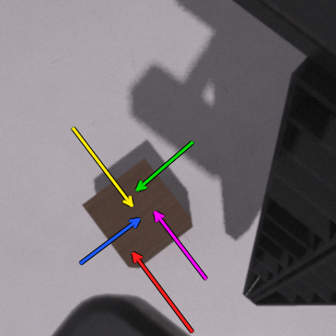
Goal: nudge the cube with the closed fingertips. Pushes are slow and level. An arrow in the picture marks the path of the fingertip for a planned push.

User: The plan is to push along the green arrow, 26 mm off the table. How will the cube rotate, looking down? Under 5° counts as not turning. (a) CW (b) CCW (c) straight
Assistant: b
